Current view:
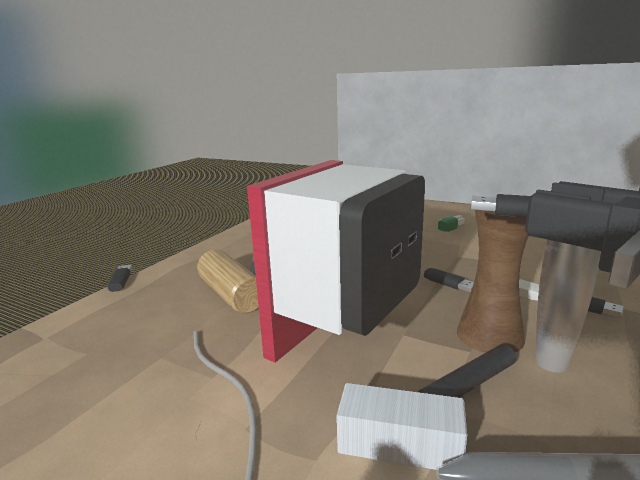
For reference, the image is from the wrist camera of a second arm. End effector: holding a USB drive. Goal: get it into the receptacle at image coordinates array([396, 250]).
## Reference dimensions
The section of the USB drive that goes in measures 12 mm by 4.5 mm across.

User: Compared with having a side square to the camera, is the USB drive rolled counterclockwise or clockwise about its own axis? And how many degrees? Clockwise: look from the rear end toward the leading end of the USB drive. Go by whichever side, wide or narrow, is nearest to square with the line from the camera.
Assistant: counterclockwise, 15°

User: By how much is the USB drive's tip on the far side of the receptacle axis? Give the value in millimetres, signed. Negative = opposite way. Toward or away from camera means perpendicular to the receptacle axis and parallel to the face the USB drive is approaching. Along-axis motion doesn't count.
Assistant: -12

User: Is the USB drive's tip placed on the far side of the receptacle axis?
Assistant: no

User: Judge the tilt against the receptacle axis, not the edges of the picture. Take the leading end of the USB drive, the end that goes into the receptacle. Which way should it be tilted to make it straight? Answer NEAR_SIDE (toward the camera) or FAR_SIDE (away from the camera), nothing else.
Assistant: FAR_SIDE

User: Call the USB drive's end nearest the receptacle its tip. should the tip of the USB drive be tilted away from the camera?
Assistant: yes

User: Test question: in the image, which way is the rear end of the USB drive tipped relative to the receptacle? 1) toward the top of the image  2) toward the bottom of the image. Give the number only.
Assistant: 1

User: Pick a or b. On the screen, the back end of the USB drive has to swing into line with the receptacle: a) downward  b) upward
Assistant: a

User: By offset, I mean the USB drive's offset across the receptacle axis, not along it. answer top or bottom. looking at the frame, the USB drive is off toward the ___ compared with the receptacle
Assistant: top

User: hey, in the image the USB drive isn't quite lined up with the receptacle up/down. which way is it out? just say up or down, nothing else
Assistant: up
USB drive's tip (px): (471, 202)
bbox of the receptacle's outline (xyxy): [392, 243, 401, 257]
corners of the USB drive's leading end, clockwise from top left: (472, 195), (471, 203), (470, 209), (471, 201)
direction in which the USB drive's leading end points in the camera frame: [-0.94, -0.10, 0.33]
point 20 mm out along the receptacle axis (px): (428, 257)

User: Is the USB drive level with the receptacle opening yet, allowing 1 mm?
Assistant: no
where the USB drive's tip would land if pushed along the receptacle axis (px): (398, 193)
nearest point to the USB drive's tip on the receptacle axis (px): (465, 264)
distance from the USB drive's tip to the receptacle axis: 35 mm
